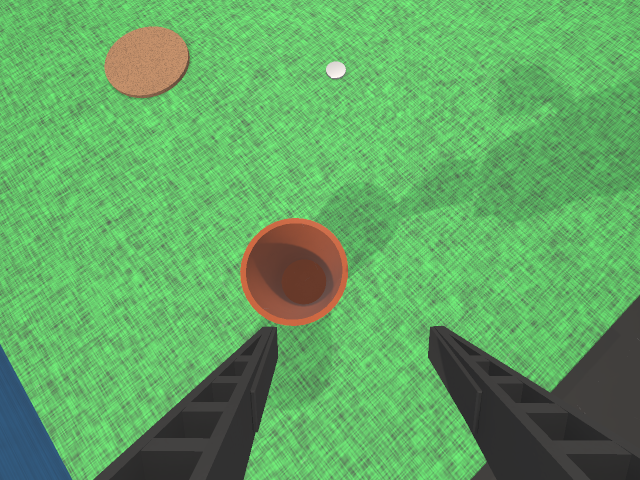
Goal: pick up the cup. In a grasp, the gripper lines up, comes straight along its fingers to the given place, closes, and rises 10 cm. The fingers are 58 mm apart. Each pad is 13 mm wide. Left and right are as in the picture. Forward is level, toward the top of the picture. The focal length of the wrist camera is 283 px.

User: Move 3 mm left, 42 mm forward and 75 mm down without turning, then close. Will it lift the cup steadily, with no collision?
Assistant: Yes

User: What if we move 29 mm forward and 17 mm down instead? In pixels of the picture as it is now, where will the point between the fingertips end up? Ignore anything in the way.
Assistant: [347, 271]

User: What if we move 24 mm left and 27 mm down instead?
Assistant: [297, 335]
